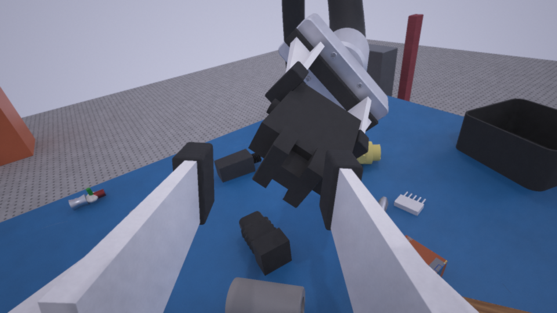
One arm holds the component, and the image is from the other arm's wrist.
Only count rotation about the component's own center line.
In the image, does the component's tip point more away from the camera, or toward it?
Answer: Toward
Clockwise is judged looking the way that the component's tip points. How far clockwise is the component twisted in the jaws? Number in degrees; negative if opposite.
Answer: 16
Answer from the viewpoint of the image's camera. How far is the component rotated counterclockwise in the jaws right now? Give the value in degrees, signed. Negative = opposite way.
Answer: 16
